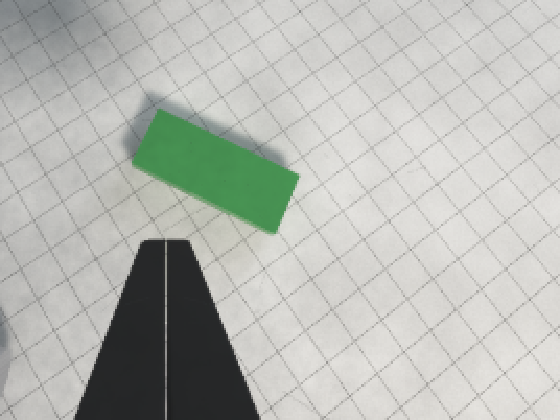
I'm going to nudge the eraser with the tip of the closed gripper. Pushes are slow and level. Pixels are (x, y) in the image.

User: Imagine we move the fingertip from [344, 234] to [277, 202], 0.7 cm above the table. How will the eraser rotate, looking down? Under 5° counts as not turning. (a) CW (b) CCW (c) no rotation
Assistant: c
